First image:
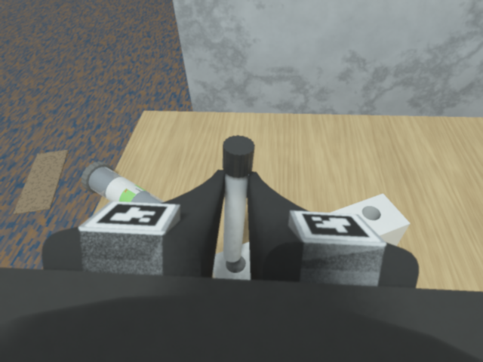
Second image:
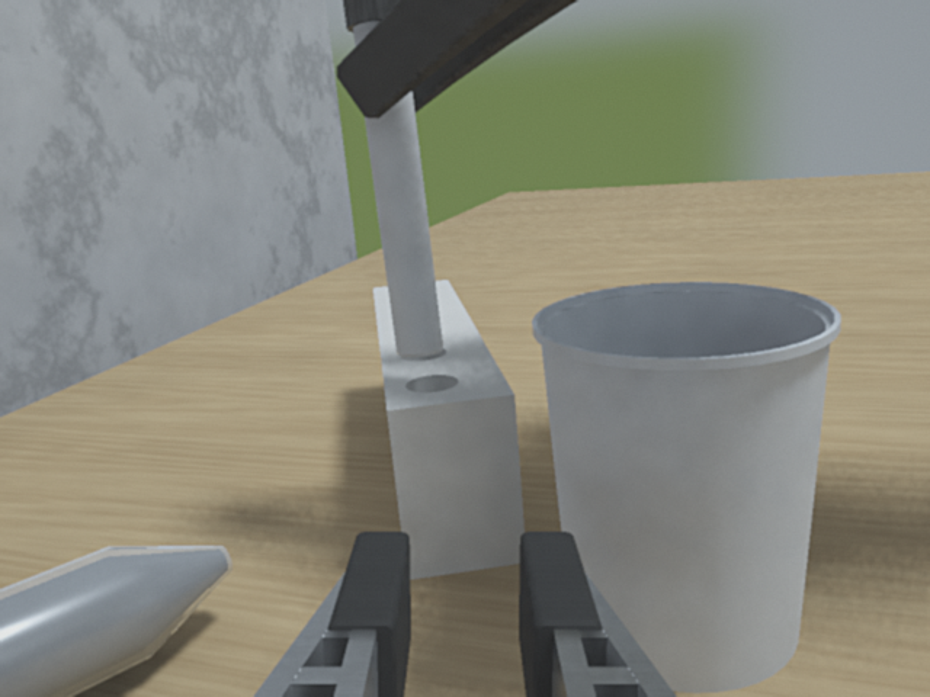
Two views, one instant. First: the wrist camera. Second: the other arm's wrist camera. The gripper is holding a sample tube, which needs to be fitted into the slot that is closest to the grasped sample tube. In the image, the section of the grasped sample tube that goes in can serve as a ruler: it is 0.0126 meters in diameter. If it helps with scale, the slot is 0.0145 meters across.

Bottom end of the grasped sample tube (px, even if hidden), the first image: (232,255)
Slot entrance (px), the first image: (235,263)
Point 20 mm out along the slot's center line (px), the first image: (234,249)
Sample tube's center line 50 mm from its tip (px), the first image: (234,208)
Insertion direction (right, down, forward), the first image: [0.04, 0.67, 0.74]
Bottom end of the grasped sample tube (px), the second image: (420,352)
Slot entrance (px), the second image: (432,383)
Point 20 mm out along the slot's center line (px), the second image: (424,311)
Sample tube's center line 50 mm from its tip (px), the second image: (395,160)
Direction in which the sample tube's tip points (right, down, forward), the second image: [0.12, 0.98, 0.18]
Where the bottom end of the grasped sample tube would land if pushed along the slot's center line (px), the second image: (423,386)
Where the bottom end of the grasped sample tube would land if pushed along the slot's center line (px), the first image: (232,261)

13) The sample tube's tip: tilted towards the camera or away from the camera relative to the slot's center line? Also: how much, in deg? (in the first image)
Towards, 3°

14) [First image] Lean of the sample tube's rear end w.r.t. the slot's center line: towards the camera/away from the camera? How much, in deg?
Away, 3°

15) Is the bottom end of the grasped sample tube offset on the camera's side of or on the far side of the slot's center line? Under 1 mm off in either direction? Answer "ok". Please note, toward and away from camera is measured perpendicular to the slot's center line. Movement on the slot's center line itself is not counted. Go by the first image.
Far side

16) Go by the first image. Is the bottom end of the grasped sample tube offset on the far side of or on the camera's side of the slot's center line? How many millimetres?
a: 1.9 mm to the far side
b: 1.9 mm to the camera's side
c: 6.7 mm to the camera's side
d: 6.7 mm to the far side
a

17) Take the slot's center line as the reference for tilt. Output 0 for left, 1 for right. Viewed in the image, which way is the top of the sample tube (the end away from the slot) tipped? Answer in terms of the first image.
1

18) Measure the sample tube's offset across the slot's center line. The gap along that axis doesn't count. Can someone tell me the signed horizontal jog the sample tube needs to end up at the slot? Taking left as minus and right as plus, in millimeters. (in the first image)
+1.9 mm

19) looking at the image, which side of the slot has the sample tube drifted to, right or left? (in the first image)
left

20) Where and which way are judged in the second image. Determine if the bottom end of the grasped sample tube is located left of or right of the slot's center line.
Left
